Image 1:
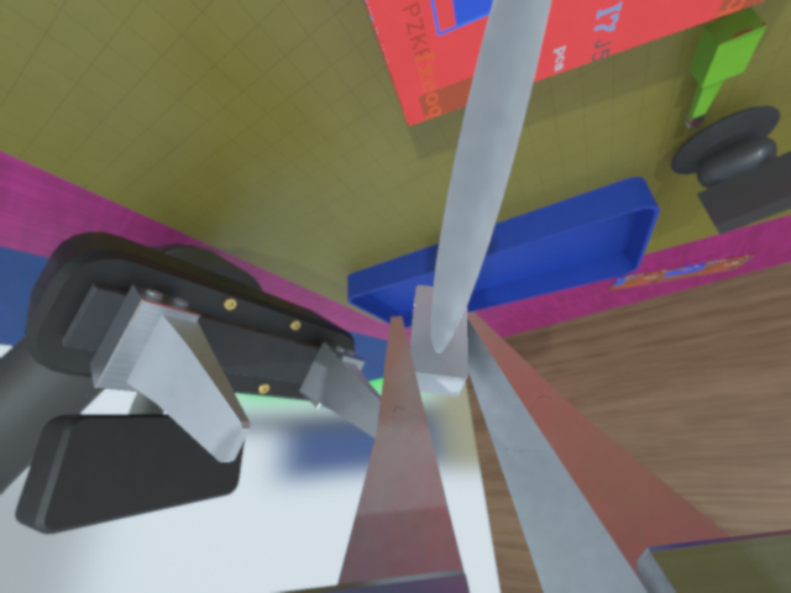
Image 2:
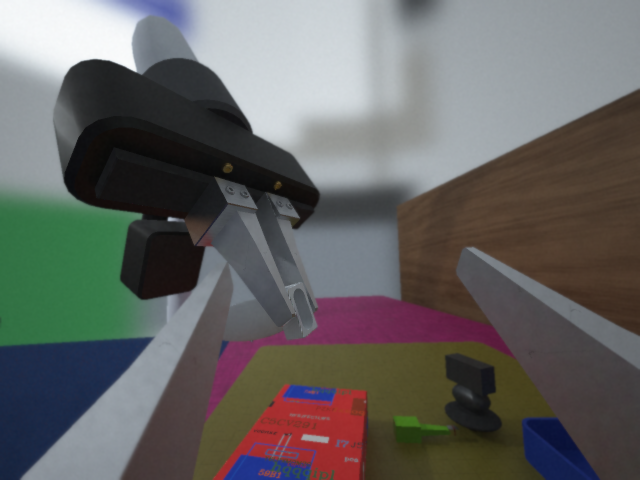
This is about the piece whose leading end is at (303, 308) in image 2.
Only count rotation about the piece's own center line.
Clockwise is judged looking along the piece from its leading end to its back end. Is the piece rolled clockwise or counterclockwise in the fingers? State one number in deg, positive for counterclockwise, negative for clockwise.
12

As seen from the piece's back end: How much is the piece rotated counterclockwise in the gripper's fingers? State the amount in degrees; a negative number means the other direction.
-12

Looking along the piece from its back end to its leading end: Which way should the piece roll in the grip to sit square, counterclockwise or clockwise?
counterclockwise

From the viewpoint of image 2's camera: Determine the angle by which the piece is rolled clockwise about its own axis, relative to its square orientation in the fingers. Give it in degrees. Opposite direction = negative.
-12
